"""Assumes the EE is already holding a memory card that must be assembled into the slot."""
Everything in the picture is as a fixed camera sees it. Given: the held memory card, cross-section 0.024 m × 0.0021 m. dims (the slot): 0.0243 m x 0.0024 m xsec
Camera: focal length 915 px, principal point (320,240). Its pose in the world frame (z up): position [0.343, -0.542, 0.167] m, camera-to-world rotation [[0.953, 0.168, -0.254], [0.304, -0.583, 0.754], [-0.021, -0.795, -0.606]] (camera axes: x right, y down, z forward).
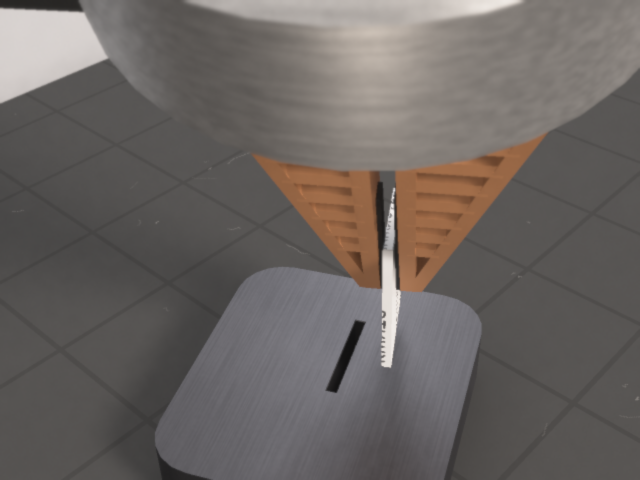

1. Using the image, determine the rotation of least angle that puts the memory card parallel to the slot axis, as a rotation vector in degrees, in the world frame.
[2, 1, 0]

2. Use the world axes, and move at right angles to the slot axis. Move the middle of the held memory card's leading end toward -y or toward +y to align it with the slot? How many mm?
4 mm -y

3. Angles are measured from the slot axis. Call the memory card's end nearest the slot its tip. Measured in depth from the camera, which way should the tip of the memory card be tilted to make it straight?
Away from the camera

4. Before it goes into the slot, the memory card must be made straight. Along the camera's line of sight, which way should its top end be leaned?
Toward the camera

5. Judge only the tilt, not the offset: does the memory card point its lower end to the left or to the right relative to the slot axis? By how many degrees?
0.7° right

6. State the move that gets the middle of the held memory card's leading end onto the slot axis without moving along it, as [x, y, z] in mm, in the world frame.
[-9.5, -4.5, 0.0]

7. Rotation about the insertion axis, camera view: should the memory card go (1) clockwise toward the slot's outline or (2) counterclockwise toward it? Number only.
1

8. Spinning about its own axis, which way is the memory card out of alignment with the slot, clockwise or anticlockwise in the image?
It's out anticlockwise.

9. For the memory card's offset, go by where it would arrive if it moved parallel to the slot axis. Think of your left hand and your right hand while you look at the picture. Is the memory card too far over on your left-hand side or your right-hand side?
It's too far over on the right-hand side.

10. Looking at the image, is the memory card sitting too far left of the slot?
No

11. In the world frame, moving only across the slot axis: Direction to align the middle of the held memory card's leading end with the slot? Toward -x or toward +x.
-x

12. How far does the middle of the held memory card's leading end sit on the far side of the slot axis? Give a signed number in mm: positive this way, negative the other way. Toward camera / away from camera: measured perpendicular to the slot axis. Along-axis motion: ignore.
2

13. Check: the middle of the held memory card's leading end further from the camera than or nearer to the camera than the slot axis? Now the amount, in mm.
2 mm further

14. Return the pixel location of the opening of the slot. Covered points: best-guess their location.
(346,354)

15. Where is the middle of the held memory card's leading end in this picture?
(391,332)

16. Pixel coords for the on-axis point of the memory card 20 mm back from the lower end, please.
(392,262)

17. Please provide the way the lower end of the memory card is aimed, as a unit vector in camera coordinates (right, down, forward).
[0.03, 0.82, 0.57]

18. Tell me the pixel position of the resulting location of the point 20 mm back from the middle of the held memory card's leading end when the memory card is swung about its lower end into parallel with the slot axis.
(393,265)
